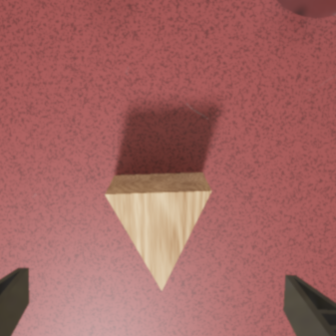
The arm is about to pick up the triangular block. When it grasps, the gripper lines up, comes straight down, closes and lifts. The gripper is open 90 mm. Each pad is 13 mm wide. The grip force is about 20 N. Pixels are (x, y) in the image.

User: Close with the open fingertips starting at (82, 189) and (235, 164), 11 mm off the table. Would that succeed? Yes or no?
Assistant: Yes
